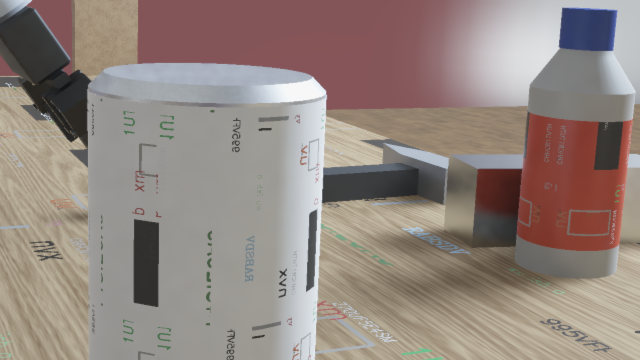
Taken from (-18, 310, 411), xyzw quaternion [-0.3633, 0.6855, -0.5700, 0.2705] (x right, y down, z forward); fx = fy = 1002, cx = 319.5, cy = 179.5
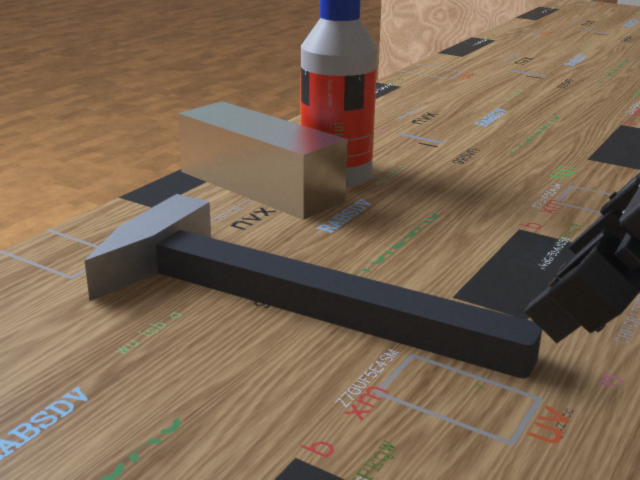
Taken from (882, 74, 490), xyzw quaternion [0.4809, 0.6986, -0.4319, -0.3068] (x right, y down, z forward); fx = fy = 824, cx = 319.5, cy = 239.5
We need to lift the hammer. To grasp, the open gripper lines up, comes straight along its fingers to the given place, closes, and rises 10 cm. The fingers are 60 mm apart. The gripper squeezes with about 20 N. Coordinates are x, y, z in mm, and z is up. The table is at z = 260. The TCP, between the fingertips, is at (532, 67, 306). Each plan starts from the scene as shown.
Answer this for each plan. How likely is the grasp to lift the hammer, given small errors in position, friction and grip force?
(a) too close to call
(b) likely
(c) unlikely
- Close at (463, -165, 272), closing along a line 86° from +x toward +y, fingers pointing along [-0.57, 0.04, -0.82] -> b
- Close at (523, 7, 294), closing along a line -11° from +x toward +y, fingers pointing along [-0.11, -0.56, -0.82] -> c
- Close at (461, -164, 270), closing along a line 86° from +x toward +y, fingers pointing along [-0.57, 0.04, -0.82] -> b
